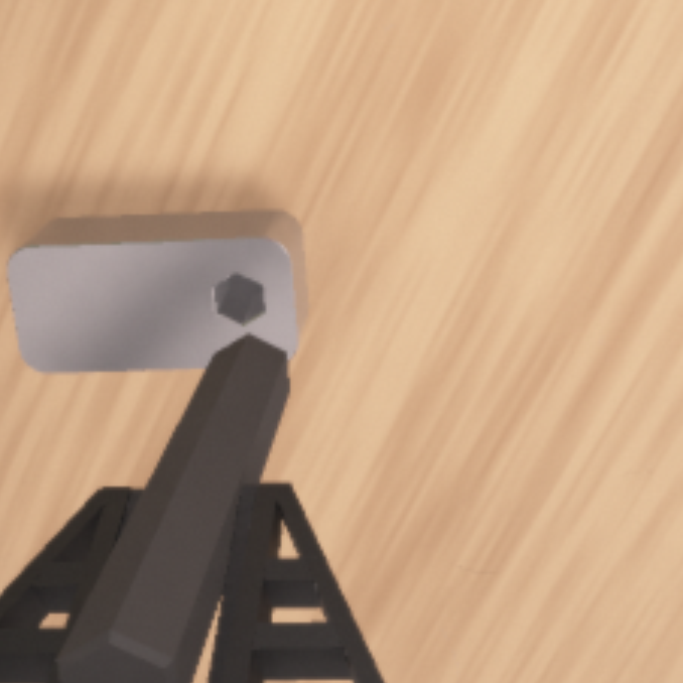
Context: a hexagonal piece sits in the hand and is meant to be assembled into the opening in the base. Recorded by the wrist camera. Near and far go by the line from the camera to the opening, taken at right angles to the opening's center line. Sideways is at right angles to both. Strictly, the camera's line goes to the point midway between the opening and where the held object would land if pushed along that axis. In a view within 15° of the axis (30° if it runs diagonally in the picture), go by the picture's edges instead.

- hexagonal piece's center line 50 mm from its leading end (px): (146, 623)

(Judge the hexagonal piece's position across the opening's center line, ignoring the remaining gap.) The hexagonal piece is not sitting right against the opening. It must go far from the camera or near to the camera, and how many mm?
Far from the camera, by 33.6 mm.

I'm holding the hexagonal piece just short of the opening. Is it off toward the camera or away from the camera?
It's off toward the camera.
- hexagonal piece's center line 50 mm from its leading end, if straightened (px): (152, 627)
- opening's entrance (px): (238, 299)
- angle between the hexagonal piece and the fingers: 24°
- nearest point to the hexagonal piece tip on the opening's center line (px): (131, 522)

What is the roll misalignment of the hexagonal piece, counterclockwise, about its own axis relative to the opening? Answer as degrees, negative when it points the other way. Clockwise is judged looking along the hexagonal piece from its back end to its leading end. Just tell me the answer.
0

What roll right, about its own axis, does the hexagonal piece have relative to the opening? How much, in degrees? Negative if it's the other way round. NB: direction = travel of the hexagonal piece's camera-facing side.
0
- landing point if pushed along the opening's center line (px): (322, 192)
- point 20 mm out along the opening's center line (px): (218, 342)
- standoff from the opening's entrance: 77.3 mm
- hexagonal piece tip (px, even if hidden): (253, 369)

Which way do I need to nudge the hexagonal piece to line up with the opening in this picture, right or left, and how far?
Left, 7.8 mm

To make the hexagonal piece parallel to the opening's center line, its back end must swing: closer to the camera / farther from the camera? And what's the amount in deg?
0°
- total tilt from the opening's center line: 1°
